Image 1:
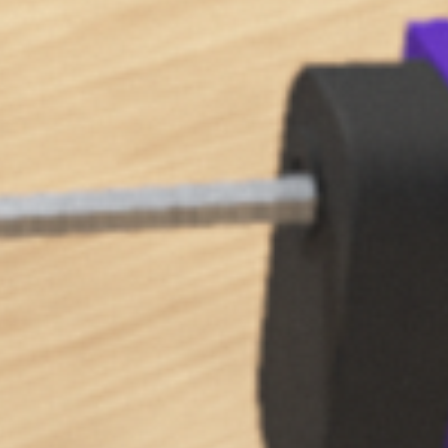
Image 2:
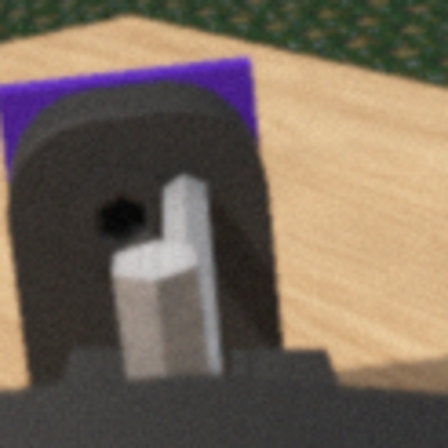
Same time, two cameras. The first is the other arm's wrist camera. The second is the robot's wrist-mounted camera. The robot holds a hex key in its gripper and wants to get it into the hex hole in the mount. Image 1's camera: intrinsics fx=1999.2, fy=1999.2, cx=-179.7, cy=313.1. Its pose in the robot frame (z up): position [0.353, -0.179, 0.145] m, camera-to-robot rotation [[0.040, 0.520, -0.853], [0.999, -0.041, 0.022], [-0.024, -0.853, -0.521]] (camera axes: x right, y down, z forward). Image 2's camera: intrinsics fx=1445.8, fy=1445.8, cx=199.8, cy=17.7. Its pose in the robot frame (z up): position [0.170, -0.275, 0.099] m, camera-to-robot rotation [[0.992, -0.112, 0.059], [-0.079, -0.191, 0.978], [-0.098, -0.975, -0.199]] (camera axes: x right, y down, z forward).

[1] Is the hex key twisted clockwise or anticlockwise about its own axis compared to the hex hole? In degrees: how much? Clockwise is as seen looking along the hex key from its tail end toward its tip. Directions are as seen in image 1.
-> 1 degree anticlockwise
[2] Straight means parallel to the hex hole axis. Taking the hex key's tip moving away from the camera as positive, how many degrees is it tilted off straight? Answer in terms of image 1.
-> -4°
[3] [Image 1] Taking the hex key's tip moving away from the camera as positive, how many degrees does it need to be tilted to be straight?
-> 4°
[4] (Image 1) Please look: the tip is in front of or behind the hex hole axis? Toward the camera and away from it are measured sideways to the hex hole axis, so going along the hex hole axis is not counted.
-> In front
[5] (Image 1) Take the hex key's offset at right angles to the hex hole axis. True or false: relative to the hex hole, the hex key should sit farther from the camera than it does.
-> True
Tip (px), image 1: (313, 198)
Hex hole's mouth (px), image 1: (297, 185)
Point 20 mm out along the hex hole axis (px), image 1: (107, 193)
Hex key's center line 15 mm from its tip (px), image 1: (164, 208)
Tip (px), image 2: (186, 196)
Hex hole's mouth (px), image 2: (123, 222)
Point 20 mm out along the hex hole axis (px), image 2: (129, 290)
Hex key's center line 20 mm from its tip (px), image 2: (189, 273)
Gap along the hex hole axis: 0.3 mm
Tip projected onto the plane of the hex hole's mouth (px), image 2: (185, 195)
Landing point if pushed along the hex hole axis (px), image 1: (316, 198)
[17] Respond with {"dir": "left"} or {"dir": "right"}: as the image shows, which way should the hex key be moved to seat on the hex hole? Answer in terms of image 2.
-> {"dir": "left"}
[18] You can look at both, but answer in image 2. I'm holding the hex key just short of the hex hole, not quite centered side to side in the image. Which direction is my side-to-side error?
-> Rightward.
